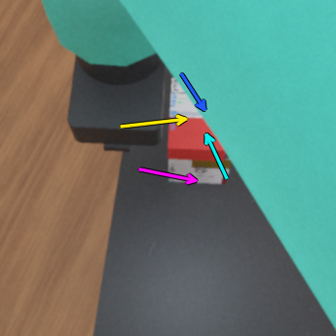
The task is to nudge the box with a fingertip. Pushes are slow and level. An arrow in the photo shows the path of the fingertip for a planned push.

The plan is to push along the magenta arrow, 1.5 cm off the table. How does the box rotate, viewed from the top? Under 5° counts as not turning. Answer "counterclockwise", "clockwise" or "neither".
counterclockwise
